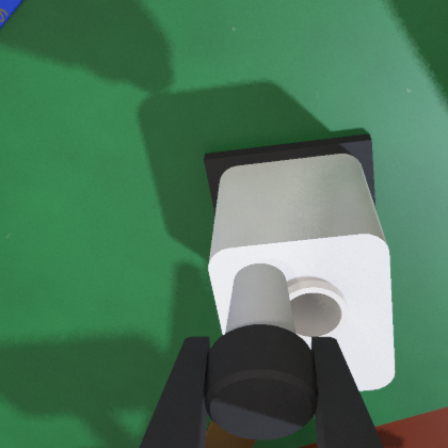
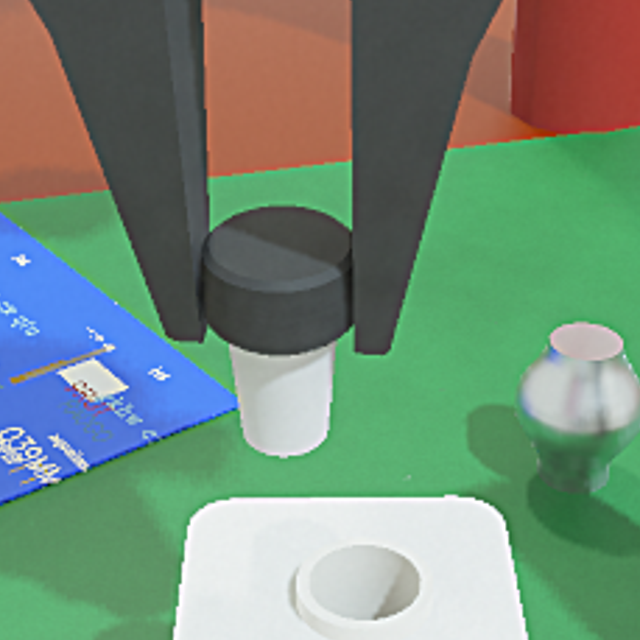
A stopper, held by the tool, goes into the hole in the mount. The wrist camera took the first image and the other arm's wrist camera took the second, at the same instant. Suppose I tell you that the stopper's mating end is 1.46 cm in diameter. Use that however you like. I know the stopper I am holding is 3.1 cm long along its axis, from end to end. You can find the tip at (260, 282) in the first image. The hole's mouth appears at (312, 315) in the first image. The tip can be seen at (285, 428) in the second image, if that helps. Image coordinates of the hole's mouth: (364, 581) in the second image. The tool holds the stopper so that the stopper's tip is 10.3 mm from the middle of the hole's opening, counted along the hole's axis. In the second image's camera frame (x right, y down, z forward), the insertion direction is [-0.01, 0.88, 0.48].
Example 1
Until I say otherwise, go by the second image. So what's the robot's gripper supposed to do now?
Swing the stopper's rear end 5 degrees away from the camera, pivoting on its tip. Shift the stopper 11 mm right and 21 mm towards the camera. Then slide it straight in.
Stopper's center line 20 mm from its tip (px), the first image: (260, 357)
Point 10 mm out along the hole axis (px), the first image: (315, 344)
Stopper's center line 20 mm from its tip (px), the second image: (282, 313)
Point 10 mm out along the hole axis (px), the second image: (365, 521)
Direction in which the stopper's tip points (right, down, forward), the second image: [-0.01, 0.83, 0.56]
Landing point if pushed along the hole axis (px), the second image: (286, 486)
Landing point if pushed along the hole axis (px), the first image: (260, 254)
